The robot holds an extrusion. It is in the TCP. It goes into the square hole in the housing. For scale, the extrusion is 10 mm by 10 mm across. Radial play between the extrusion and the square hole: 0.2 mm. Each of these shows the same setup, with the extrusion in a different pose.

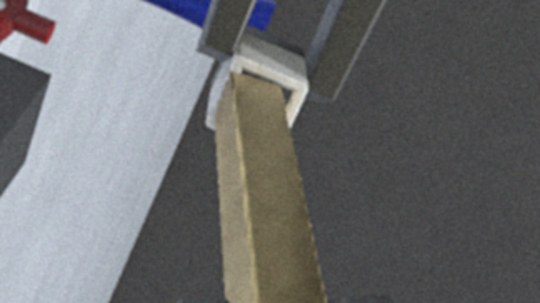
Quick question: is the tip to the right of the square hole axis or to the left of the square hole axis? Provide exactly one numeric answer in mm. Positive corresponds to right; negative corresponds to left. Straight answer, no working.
-1.6
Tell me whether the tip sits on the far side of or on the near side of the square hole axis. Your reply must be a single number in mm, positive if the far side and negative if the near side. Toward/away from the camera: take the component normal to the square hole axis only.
-0.7
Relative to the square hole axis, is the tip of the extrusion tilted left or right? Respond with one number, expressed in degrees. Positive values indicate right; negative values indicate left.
-3
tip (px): (247, 103)

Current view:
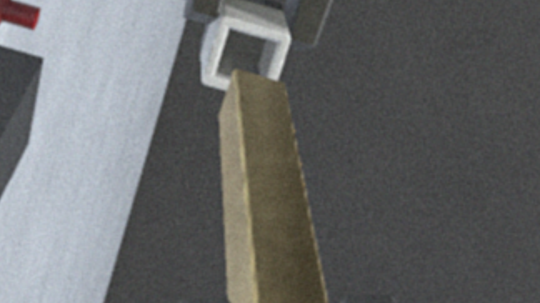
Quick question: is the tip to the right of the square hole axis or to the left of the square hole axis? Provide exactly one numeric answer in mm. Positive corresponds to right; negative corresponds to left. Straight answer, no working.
0.0
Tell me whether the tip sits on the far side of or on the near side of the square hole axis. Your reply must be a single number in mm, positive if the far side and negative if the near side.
-0.1
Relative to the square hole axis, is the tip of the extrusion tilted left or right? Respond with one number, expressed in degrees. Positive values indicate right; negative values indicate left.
0
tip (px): (252, 100)

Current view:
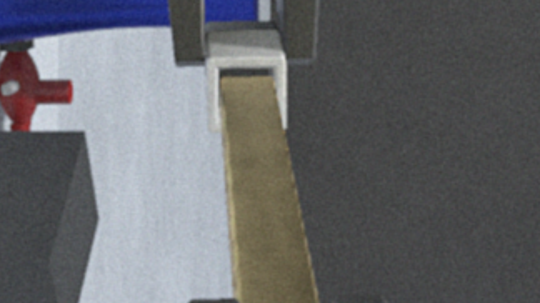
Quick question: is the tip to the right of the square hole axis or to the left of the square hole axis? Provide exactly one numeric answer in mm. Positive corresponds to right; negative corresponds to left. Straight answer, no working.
0.0
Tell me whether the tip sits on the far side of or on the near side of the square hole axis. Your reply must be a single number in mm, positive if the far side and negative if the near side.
0.0
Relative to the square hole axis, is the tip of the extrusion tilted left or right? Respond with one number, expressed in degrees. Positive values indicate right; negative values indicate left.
0
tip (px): (247, 103)

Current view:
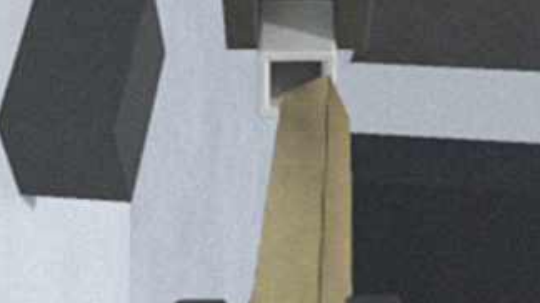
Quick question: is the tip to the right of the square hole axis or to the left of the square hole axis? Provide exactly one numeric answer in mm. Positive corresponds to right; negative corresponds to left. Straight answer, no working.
+3.6
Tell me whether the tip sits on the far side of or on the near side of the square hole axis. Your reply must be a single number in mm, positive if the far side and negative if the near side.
-0.8
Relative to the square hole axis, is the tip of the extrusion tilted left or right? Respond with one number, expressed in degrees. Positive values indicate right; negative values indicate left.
+2
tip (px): (315, 108)

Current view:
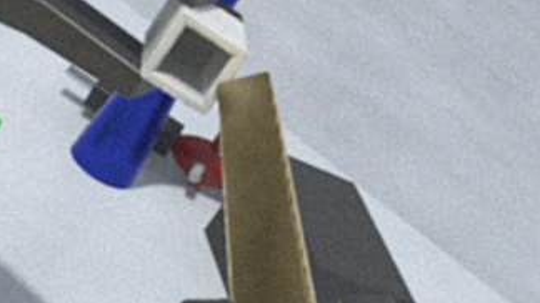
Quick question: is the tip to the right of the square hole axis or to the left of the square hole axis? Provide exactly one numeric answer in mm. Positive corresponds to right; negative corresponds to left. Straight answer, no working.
+9.4
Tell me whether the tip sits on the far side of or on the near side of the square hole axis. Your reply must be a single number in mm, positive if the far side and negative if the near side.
+8.1
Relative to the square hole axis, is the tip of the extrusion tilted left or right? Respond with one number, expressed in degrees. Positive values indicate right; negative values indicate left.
0
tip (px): (248, 102)

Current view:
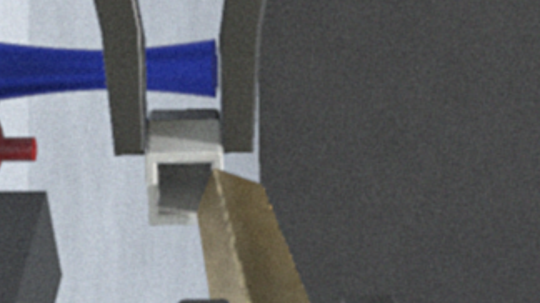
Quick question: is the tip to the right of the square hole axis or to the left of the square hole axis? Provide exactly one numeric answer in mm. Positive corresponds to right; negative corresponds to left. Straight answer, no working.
+8.4
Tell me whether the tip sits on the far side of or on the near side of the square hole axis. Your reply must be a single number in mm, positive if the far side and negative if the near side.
+0.6
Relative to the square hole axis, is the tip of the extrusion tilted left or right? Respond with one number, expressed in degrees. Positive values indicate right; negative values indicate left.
-2
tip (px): (229, 200)

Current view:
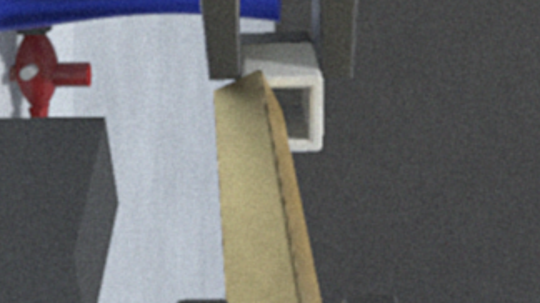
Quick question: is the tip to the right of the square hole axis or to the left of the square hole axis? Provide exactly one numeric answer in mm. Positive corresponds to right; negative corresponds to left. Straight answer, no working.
-6.0
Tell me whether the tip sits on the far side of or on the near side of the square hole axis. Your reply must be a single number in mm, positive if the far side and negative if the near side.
-3.5
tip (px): (247, 103)

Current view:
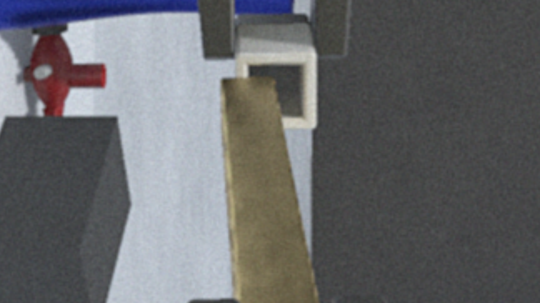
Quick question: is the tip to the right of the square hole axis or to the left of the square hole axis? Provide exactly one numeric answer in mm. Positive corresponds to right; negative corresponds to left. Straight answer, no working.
-5.4
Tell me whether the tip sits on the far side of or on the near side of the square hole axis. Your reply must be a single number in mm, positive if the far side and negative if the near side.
+1.6
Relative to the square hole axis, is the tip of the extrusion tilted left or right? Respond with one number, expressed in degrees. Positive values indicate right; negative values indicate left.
-2
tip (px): (247, 103)
